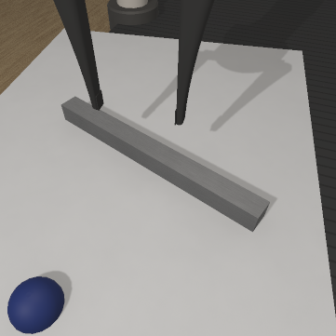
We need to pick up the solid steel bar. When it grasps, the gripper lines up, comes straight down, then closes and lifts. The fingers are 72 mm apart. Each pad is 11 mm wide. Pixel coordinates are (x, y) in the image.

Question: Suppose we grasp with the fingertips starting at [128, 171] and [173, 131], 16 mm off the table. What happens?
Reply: It's held firmly, and lifts cleanly.
